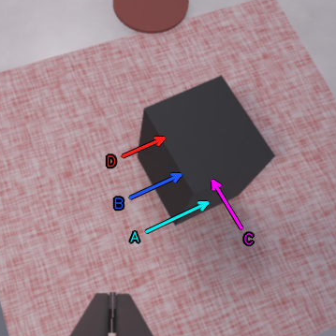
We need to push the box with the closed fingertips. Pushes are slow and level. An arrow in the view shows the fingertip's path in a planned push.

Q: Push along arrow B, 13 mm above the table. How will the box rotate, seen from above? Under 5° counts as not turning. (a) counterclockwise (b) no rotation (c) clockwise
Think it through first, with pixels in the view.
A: The push goes from [130, 197] to [180, 174].
In the view, it goes mostly right.
The center of mass is at [196, 156]. Projected to the push's height, it's at [189, 170].
The push's line passes through the center of mass.
Pushing right, through the center of mass, slides it with almost no turn.
Answer: b
